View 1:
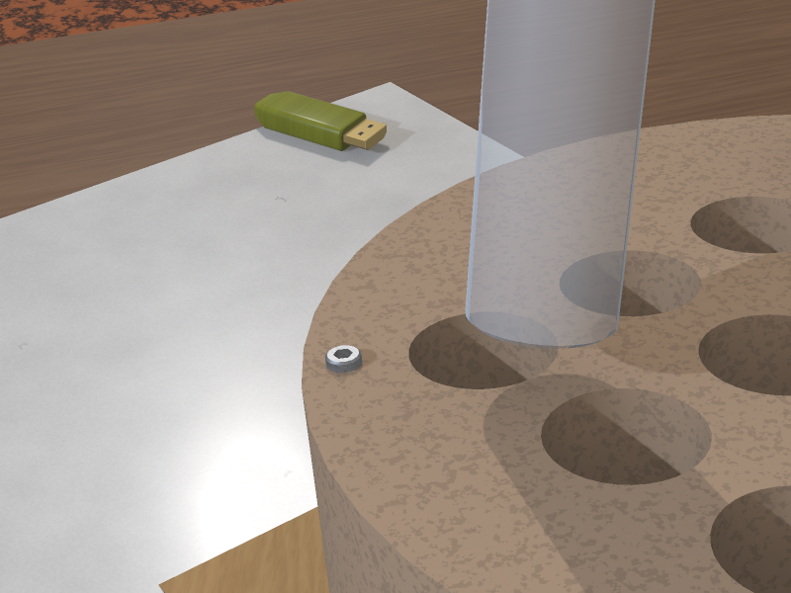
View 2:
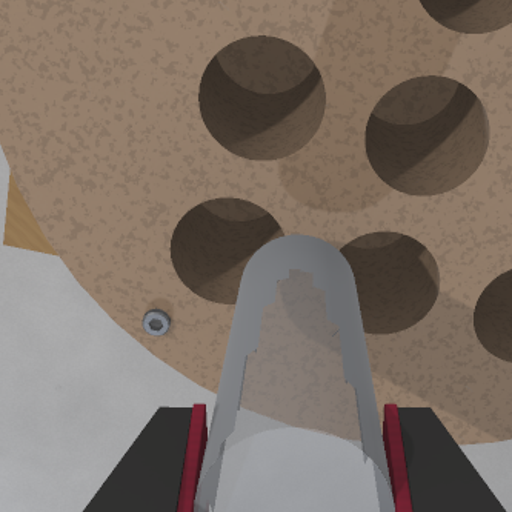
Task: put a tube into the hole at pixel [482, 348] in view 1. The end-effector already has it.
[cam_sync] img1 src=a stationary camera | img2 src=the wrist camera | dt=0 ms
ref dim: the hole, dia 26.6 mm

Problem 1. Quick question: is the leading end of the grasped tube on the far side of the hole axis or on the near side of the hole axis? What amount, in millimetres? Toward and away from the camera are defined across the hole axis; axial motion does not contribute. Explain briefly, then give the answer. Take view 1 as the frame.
View 1: tip at (540, 323), hole at (482, 348)
View 2: tip at (298, 290), hole at (229, 252)
Let g be the gap along the axis, d the offset away from view 1's camera, and s the offset to the right in view 1
s ≈ 10.0 mm
In view 1 it looks 3.7 mm out along the axis: 0.86 g + 0.52 d - 0.01 s = 3.7
In view 2 it looks 6.1 mm out along the axis: 0.43 g - 0.62 d - 0.66 s = 6.1
Solving: g = 11.8 mm, d = -12.3 mm
Final answer: 12.3 mm to the near side

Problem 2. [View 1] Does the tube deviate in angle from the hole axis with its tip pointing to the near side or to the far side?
Near side

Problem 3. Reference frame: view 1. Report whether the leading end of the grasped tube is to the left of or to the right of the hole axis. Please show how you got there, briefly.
Tip at (540, 323), hole at (482, 348)
Gap along the axis ≈ 11.8 mm
Pushed straight in, it lands at (542, 383)
Its miss has a component of 58.2 px right
Scale that way ≈ 5.79 px/mm
Offset = 58.2 / 5.79 = 10.1 mm
Final answer: Right

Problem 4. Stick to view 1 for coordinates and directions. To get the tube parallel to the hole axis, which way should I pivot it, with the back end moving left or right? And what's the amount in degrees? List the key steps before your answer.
Tip at (540, 323)
30 mm back along its center line: (557, 144)
If it were straight, that would be at (535, 154)
The difference has a component of 23.6 px right
At about 6.46 px/mm, that's 23.6 / 6.46 = 3.7 mm
Its back end leans asin(3.7 / 30) = 7° that way, so its tip points left
Final answer: 7° left

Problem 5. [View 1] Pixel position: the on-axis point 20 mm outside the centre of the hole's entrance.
(477, 248)

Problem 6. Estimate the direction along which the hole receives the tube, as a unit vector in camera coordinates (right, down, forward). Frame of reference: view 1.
[0.08, 0.88, 0.48]

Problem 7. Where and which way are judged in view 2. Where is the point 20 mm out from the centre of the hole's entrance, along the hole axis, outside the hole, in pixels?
(224, 293)

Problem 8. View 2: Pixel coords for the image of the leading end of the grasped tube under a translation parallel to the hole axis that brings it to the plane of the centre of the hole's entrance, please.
(297, 266)
